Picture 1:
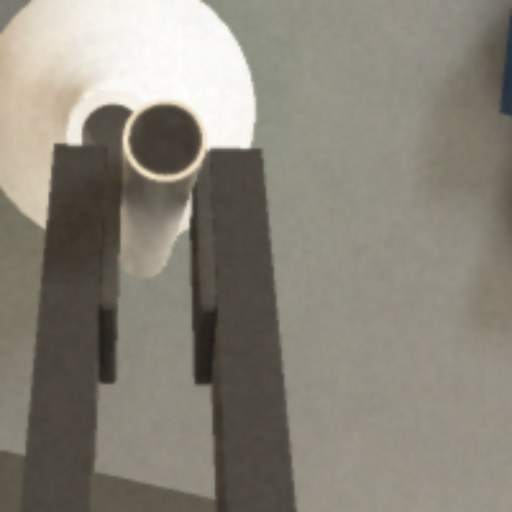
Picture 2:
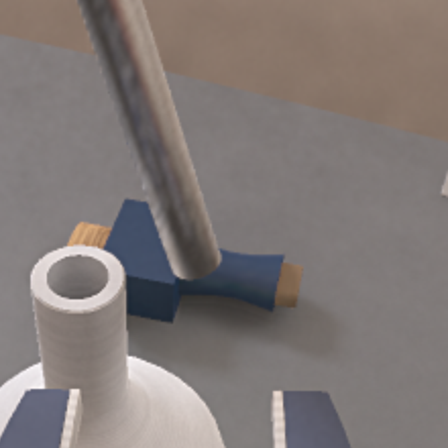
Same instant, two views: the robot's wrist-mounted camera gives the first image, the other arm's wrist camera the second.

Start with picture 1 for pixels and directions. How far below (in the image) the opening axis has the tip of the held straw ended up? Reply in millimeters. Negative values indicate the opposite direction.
+20.6
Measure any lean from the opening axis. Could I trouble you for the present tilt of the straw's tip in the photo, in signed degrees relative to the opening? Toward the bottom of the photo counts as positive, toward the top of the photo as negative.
+17°
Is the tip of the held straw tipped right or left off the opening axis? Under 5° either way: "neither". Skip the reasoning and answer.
neither
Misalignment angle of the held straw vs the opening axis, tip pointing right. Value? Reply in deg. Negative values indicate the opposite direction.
-1
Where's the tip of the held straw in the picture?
(143, 252)
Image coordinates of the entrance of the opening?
(112, 135)
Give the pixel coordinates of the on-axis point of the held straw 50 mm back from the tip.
(151, 208)
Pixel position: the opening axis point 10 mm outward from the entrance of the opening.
(112, 140)
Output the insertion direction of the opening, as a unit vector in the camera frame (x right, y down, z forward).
[-0.03, -0.05, 1.00]
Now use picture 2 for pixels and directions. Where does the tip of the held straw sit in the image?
(196, 261)
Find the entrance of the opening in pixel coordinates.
(77, 276)
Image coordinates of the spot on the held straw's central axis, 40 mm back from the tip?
(132, 70)
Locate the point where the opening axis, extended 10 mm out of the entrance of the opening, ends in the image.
(74, 235)
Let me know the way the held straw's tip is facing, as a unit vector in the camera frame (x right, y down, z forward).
[0.23, 0.77, 0.59]
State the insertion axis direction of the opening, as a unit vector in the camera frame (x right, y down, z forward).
[-0.06, 0.76, 0.65]
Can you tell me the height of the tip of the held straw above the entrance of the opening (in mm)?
1.9 mm
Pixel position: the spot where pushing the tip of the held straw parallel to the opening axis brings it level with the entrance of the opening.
(195, 269)
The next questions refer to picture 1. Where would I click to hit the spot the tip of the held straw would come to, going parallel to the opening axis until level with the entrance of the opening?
(143, 250)
